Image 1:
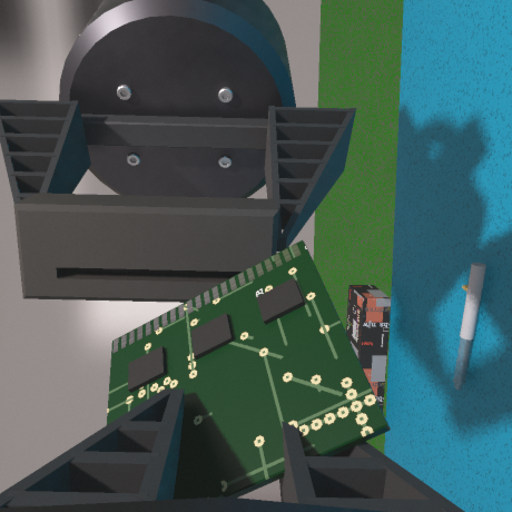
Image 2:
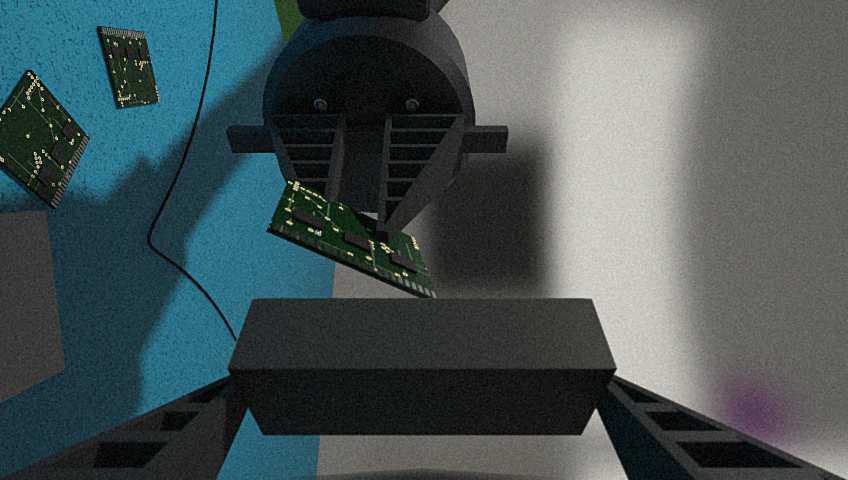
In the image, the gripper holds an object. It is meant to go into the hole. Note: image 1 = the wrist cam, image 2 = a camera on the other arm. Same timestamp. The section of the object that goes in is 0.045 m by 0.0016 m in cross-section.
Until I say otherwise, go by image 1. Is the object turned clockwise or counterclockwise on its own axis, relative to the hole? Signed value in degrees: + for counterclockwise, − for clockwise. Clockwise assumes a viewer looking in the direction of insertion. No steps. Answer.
31.8
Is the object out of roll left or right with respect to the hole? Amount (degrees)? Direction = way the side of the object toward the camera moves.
31.8 deg left
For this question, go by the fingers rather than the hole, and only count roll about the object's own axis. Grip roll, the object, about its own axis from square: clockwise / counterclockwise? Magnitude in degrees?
30.2 deg counterclockwise
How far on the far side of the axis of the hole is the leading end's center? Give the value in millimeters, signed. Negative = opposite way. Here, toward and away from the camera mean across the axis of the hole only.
-7.3
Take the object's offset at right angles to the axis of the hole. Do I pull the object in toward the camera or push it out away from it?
Push it out away from the camera, 7.3 mm.
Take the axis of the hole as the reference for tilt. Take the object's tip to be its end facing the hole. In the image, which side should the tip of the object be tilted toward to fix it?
Right
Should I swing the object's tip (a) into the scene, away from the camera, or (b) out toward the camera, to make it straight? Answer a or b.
a
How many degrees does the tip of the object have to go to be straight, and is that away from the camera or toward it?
15.8°, away from the camera
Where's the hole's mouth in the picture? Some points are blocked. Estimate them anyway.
[152, 275]
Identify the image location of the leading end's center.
[205, 294]
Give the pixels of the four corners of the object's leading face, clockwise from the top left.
[113, 339], [300, 240], [304, 245], [118, 343]
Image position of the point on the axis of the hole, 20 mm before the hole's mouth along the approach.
[136, 307]
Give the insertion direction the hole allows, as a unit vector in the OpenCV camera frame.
[0.00, -0.27, 0.96]
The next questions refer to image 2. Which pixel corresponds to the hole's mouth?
[416, 344]
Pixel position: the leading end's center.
[358, 268]
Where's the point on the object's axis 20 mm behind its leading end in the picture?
[355, 237]
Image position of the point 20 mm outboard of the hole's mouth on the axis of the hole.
[417, 276]
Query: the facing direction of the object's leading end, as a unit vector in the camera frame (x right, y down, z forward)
[0.16, 0.39, -0.91]
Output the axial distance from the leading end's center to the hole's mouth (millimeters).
19.6
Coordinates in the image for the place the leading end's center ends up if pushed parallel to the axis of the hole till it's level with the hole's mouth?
[348, 336]
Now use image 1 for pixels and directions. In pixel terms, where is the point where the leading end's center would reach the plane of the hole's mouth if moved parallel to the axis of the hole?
[210, 264]
